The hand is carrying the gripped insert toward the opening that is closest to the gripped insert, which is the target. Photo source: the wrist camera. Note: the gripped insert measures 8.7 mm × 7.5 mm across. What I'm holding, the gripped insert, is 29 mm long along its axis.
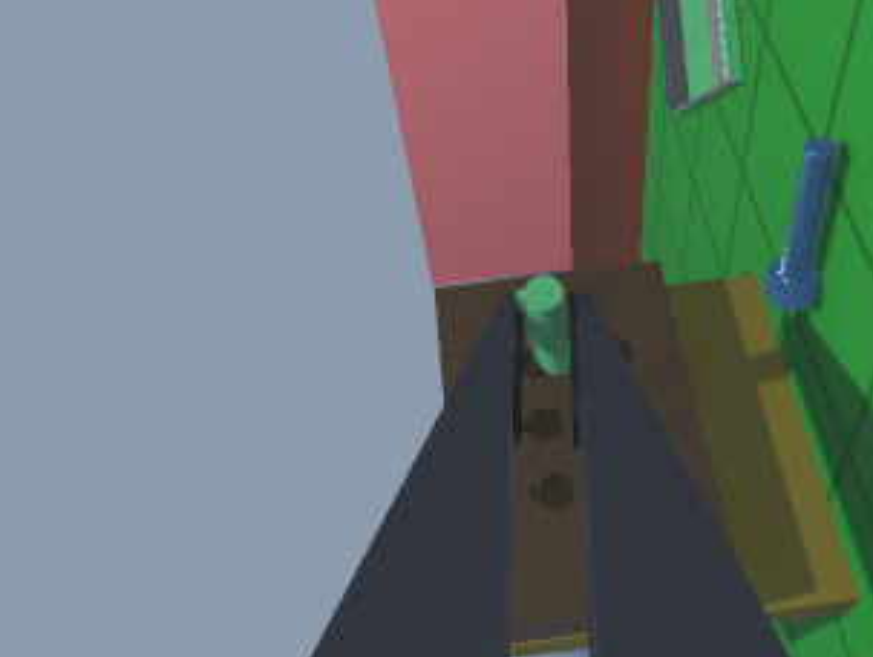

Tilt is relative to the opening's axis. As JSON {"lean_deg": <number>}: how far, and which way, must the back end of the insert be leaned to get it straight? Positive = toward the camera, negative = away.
{"lean_deg": -7}
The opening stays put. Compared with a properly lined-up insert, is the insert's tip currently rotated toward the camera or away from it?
The tip is rotated 7° away from the camera.
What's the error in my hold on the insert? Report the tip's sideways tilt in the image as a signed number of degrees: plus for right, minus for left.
5°
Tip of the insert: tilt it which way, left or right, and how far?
5° to the left
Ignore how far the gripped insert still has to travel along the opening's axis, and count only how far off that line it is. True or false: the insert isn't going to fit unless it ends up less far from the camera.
True
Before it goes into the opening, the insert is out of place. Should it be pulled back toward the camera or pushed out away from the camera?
Pulled back
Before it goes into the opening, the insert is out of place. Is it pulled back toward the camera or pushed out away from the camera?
Pushed out
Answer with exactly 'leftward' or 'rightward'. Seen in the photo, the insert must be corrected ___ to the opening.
leftward
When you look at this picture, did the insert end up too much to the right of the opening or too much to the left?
right
